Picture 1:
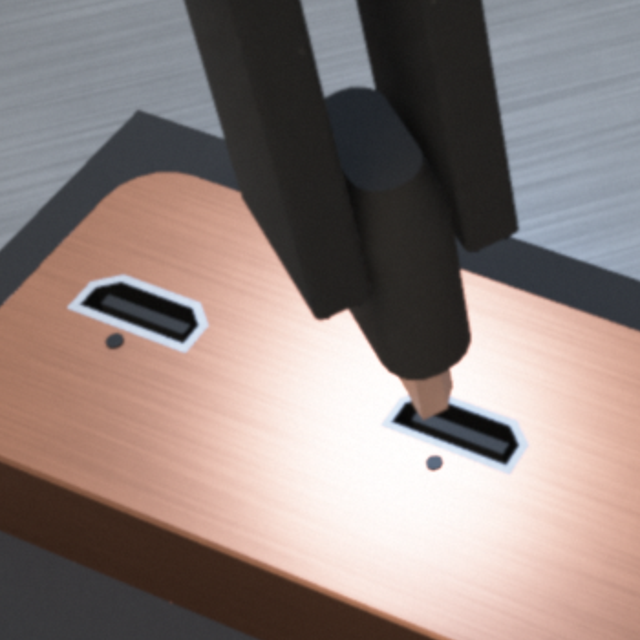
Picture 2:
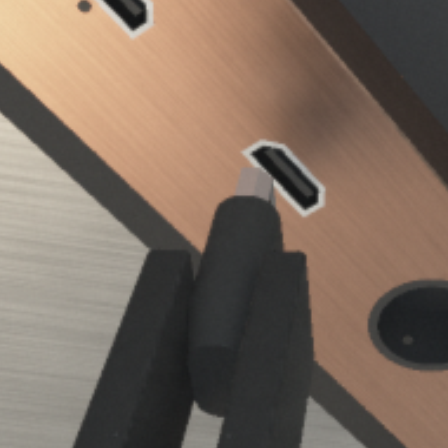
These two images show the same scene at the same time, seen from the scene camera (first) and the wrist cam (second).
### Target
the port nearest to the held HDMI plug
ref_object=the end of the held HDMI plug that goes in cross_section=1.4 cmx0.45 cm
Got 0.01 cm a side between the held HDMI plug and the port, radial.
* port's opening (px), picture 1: [459, 427]
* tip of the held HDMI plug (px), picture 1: [414, 364]
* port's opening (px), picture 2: [288, 176]
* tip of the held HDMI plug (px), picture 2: [261, 202]
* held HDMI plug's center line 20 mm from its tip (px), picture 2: [239, 295]
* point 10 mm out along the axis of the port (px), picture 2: [281, 214]
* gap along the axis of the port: 10.1 mm
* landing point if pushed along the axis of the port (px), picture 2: [269, 163]
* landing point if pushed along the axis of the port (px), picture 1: [425, 422]

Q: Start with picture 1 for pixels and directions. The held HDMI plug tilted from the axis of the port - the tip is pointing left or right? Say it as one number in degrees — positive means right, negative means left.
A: 0.7

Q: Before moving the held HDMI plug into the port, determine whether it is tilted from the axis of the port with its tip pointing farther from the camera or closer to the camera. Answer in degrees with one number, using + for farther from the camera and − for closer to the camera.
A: 2.7

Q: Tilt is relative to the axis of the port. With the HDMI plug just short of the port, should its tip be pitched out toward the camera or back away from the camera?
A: Out toward the camera

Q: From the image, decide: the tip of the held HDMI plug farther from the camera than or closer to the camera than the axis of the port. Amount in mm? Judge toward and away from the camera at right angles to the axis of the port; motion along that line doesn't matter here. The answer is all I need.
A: 1.5 mm farther

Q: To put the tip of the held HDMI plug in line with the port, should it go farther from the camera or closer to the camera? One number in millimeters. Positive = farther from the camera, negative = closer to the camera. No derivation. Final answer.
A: -1.5

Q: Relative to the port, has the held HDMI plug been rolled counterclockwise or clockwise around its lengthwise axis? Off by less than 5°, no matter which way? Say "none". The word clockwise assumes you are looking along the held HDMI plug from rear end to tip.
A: clockwise

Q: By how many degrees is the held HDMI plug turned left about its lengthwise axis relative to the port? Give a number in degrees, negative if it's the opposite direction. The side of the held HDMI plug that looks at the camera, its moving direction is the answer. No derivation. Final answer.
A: 34.2
